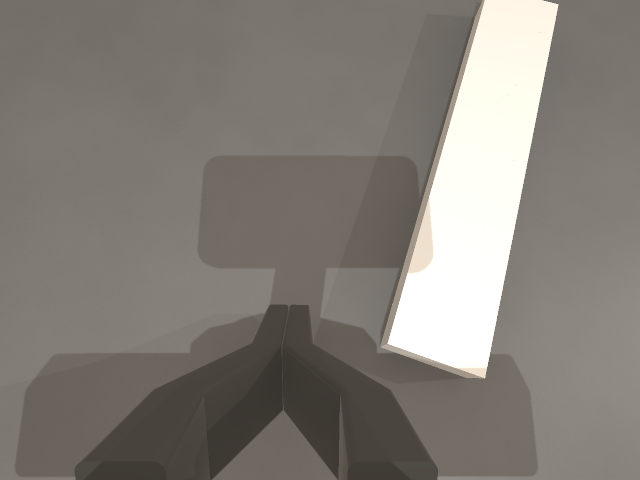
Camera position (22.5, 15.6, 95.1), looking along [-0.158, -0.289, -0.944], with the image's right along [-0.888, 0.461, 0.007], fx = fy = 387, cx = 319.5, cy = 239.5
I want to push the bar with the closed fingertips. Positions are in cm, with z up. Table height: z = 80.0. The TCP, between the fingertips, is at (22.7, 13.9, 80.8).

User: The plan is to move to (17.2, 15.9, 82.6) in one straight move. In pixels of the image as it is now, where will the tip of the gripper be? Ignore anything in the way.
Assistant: (467, 305)

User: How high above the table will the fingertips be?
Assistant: 2.6 cm

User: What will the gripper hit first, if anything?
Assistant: The bar
